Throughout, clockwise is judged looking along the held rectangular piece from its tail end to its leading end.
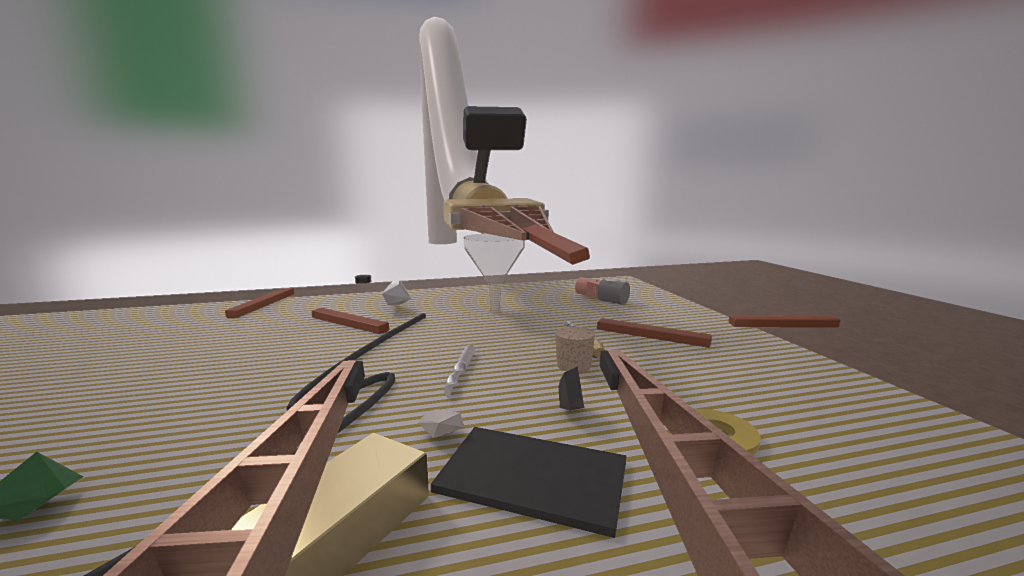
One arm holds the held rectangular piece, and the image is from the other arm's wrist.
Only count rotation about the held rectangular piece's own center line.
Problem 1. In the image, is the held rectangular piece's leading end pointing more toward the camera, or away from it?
Toward

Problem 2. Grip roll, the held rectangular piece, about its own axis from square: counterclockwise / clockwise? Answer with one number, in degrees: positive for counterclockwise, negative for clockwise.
-15
